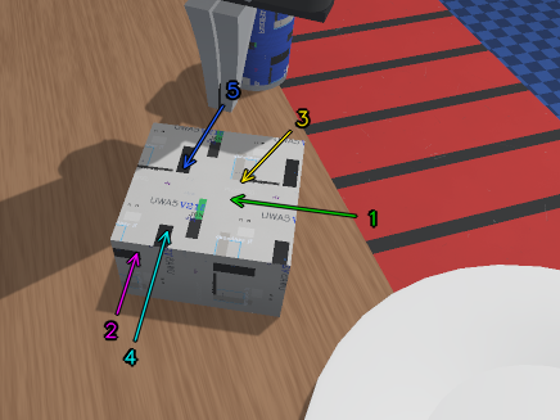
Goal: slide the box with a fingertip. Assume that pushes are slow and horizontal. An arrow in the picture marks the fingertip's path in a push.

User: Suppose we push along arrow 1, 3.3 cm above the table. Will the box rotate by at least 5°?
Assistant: Yes.
